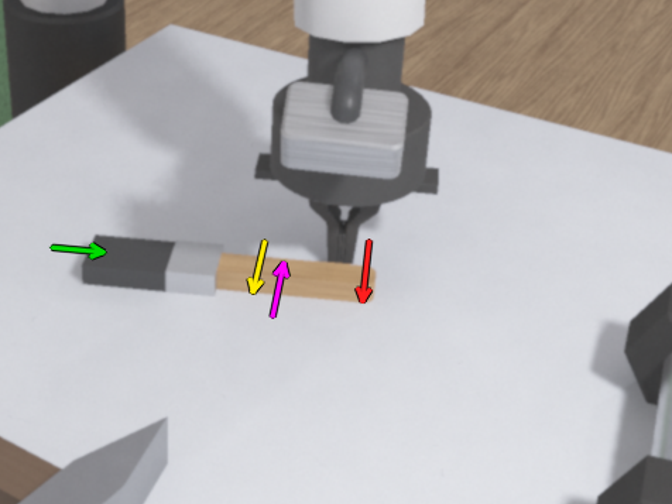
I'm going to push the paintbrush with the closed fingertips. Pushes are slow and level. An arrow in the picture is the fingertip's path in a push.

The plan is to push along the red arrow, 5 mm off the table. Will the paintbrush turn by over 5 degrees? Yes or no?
Yes
